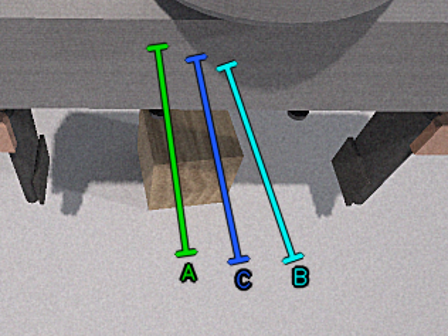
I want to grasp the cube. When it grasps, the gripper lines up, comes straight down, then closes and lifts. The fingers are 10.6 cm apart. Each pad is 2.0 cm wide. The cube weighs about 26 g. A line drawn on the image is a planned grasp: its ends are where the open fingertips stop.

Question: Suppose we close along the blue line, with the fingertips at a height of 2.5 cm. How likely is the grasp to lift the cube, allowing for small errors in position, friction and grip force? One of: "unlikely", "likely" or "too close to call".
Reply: likely
